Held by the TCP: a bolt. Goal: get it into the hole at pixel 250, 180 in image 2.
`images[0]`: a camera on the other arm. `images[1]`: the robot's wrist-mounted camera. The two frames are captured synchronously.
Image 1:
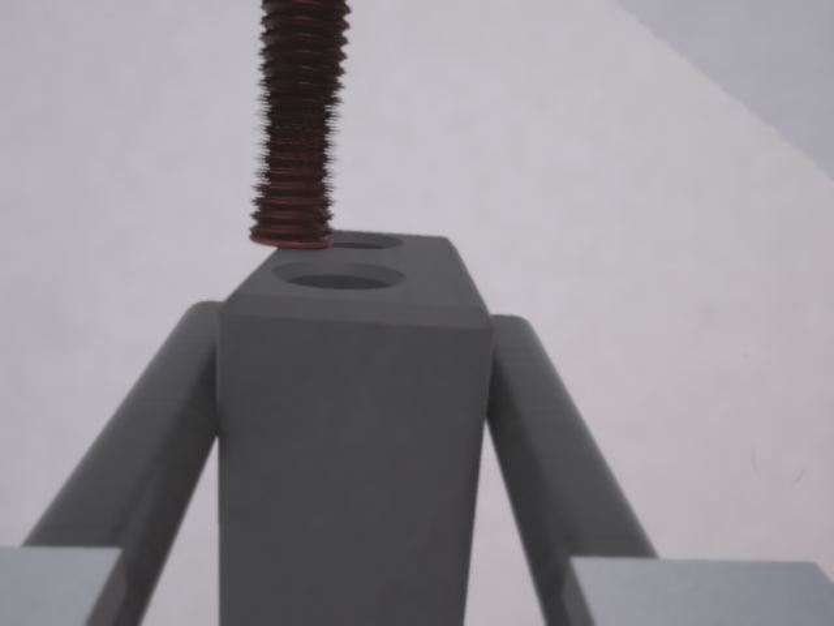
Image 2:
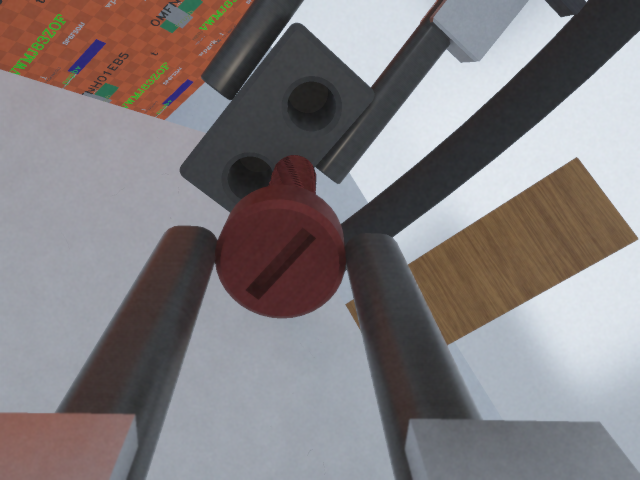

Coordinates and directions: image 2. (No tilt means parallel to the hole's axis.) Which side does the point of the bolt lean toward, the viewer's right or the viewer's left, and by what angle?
The viewer's right, 3°
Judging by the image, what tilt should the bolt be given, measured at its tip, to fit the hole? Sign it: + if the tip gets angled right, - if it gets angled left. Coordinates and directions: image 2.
-3°
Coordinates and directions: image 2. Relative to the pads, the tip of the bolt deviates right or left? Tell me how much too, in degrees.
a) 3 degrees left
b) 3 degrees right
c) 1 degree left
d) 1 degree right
b
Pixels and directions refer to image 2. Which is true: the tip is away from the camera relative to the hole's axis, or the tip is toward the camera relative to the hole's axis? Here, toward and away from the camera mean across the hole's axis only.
Toward
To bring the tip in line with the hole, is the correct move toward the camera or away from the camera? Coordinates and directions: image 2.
Away
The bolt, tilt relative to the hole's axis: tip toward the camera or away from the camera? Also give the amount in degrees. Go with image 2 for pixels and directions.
0 degrees
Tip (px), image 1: (290, 243)
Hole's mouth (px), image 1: (353, 239)
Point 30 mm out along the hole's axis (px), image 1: (360, 86)
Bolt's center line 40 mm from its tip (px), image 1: (306, 14)
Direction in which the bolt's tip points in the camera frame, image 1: [-0.11, 0.97, 0.22]
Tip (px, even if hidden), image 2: (294, 175)
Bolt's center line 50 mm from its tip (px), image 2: (286, 224)
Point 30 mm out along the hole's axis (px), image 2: (243, 207)
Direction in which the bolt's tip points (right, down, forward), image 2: [0.00, -0.38, 0.92]
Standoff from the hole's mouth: 0.5 mm
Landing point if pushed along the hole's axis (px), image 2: (294, 175)
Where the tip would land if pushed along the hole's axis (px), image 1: (290, 246)
